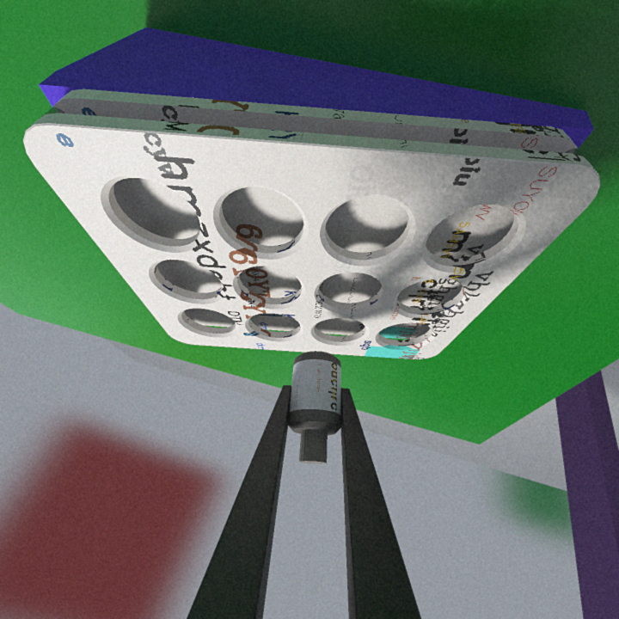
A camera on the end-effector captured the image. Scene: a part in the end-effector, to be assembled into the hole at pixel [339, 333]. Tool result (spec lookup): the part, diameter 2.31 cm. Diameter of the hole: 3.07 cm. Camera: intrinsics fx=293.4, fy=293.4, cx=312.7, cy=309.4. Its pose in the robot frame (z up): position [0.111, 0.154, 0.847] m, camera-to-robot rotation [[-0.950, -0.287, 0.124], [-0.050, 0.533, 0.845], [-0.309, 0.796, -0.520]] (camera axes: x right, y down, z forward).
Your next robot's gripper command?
Shift the part 11.7 mm right and 16.1 mm to the far side. Then guide it straight in.
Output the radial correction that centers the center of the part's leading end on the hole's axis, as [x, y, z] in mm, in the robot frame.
[-12.7, 15.0, -3.4]
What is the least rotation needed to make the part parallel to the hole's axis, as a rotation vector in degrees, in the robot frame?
[0, 0, 0]
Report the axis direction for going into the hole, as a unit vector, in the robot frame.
[0.26, 0.00, -0.97]
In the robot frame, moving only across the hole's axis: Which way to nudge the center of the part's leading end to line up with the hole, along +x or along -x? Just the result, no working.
-x
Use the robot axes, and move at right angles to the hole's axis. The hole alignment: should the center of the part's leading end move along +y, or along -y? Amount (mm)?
15.0 mm +y
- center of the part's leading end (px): (317, 358)
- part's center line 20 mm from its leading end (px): (315, 399)
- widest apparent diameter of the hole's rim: 52 px
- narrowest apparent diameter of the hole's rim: 25 px
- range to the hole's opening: 17.3 cm
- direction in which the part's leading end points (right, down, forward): [0.05, -0.84, 0.53]
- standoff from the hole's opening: 23.5 mm
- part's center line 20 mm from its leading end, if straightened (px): (315, 399)
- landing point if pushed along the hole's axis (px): (319, 318)
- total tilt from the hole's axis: 0°
